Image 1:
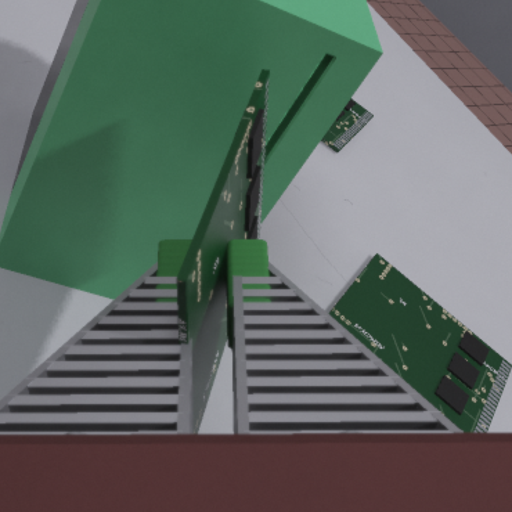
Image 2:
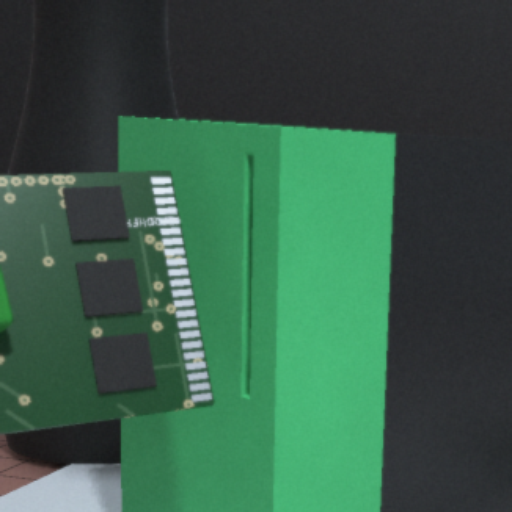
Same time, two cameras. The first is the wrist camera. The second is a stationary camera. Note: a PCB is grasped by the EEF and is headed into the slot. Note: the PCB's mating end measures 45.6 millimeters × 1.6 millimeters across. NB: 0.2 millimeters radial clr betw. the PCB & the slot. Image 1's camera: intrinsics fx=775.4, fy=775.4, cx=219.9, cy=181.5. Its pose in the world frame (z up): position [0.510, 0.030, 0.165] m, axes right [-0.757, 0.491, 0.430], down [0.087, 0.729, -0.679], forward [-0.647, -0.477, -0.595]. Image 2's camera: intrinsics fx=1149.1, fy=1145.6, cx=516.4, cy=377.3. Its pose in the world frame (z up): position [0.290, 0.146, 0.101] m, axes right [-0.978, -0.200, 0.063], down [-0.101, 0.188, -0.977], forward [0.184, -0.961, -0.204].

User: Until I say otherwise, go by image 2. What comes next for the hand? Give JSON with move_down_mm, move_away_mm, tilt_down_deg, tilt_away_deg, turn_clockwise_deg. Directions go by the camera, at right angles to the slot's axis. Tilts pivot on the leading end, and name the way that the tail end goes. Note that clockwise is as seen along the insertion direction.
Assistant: {"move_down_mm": -1.1, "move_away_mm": -4.6, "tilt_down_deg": -2, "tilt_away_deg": -15, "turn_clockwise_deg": 25}
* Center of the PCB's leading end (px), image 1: (261, 158)
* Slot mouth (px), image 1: (279, 133)
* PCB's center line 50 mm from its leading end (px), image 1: (202, 325)
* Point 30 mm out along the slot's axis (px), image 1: (290, 224)
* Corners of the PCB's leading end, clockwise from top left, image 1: (262, 70), (269, 71), (260, 232), (253, 231)
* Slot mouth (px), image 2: (247, 277)
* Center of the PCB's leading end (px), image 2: (191, 286)
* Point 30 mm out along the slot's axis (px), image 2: (97, 285)
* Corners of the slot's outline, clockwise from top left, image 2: (246, 155), (251, 156), (248, 395), (242, 394)
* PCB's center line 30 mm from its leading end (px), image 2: (19, 301)
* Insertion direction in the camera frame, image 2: [0.69, -0.11, 0.72]
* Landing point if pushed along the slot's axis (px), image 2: (234, 284)
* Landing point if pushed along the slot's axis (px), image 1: (259, 132)

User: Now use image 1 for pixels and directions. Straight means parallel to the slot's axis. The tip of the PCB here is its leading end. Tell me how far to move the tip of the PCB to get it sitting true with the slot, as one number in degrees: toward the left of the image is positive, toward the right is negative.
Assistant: 15°

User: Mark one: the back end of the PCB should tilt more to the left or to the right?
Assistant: right
